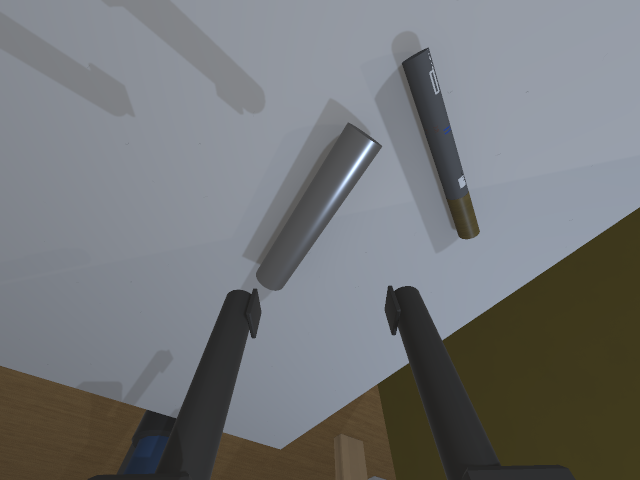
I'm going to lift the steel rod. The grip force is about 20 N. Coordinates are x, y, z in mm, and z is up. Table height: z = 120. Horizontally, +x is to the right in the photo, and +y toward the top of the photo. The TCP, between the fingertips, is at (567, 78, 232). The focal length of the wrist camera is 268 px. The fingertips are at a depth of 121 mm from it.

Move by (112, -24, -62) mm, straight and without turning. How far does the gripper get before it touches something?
All the way
